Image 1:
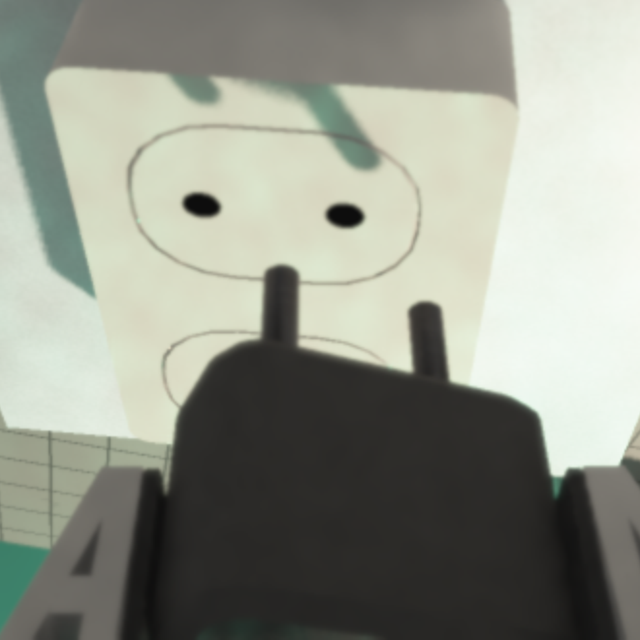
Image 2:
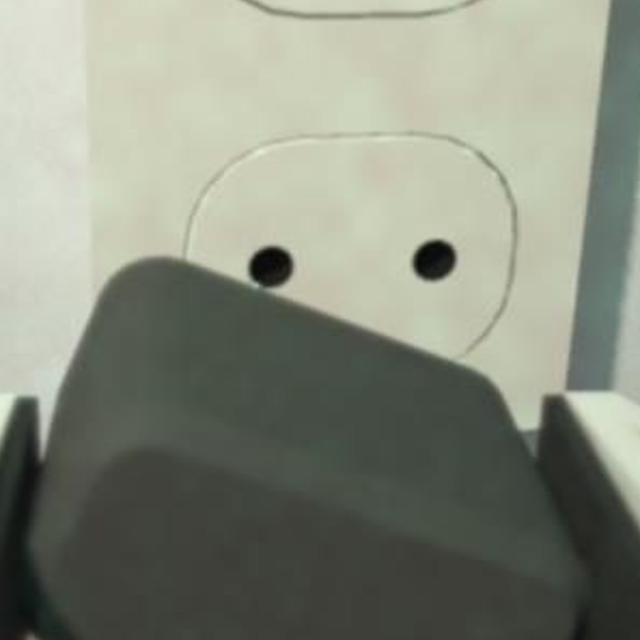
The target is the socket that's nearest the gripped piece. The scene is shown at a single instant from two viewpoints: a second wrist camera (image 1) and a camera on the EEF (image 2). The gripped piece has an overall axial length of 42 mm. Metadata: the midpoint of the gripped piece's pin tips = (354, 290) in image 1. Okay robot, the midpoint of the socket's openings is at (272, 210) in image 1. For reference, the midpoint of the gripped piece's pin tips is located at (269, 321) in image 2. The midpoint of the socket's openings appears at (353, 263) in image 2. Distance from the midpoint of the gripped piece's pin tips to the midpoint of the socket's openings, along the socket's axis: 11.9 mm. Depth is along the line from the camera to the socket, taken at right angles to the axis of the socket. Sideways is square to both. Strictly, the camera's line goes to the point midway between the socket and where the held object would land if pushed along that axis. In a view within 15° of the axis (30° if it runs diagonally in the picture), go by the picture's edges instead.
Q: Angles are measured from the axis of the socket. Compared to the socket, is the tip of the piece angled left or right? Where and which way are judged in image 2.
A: Right.
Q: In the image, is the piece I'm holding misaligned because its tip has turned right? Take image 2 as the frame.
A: Yes
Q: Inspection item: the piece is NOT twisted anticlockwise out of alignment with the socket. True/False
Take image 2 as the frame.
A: True
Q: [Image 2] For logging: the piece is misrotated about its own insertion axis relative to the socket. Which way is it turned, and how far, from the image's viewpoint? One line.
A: clockwise 22 degrees
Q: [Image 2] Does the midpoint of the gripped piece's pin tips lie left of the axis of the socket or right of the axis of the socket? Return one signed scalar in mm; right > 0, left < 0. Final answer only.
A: -10.8
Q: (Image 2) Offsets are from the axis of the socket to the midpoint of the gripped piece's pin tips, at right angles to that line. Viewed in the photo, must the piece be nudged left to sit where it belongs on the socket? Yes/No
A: No
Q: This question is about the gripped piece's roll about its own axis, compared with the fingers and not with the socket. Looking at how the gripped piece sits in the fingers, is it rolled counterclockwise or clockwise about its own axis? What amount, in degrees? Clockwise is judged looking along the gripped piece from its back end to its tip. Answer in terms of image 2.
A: Clockwise, 22 degrees
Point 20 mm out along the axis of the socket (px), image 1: (250, 342)
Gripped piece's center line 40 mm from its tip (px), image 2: (306, 601)
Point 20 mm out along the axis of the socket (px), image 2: (400, 351)
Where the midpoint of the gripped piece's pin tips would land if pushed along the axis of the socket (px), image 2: (252, 271)
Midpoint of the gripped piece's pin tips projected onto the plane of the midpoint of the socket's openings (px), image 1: (360, 215)
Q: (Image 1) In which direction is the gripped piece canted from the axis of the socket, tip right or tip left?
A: Left
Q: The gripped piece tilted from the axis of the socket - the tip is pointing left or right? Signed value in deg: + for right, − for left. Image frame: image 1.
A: -5
